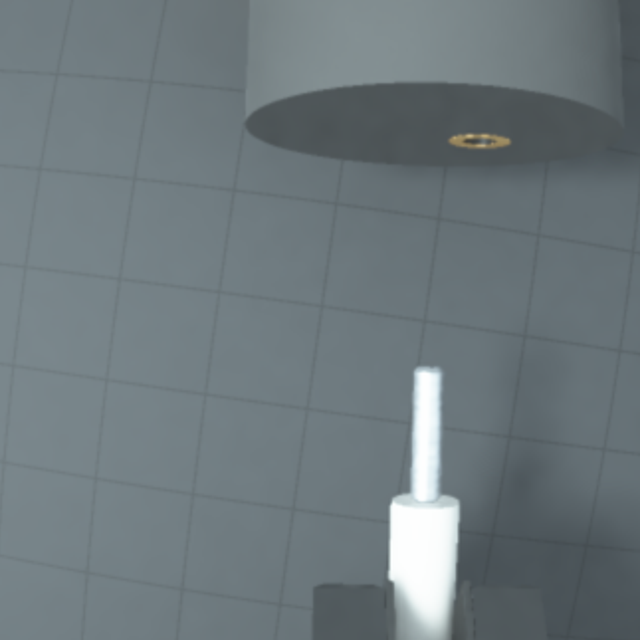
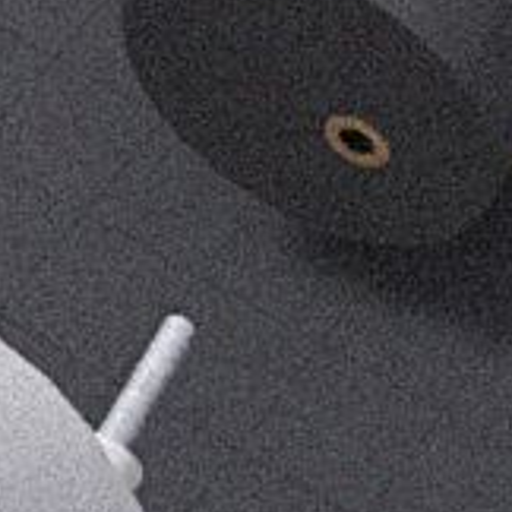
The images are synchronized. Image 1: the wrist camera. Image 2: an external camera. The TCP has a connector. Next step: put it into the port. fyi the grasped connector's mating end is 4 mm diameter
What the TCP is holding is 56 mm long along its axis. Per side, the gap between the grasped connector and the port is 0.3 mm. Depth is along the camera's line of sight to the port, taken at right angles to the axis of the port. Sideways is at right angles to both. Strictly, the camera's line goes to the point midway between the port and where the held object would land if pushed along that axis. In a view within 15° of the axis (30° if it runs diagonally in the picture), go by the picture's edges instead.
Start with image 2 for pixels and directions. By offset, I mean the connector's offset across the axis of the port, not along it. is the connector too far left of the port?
yes
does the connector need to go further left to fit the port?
no
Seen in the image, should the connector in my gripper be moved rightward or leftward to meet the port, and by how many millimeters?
Rightward, 5.5 mm
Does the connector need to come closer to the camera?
Yes.
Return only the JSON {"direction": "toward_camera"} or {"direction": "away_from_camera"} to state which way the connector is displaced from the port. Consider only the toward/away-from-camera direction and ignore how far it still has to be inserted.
{"direction": "away_from_camera"}
